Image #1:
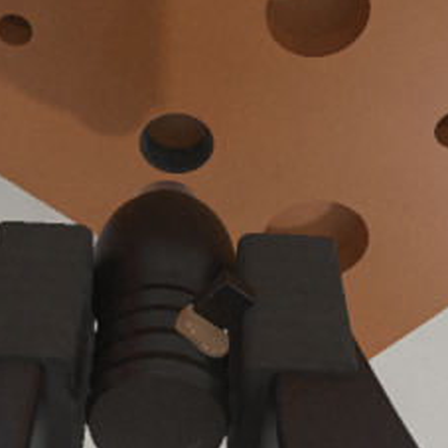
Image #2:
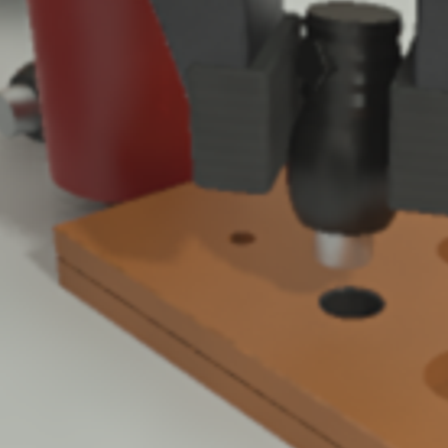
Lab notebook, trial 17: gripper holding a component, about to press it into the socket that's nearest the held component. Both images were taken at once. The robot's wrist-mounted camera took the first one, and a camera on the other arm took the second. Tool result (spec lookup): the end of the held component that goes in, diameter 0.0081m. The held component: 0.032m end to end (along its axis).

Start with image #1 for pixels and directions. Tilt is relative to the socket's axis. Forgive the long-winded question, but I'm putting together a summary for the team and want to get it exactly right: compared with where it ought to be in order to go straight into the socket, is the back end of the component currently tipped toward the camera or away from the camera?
Toward
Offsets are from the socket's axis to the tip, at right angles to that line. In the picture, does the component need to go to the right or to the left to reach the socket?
It needs to go to the right.
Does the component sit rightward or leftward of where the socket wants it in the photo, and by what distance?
Leftward, 0.9 mm
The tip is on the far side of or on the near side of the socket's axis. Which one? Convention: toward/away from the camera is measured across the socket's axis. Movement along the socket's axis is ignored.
Far side
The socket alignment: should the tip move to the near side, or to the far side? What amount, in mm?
Near side, 3.1 mm
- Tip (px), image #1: (166, 207)
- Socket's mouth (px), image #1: (176, 144)
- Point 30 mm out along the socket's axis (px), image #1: (168, 336)
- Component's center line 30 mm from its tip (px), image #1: (158, 411)
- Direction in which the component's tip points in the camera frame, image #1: [0.01, -0.44, 0.90]
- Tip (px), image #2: (342, 258)
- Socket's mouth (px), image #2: (351, 302)
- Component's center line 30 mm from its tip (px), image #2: (353, 25)
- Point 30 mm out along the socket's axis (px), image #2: (357, 91)
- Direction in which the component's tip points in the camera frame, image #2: [-0.08, 0.87, 0.48]
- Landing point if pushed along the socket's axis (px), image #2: (341, 313)
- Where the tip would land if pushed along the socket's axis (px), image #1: (168, 164)
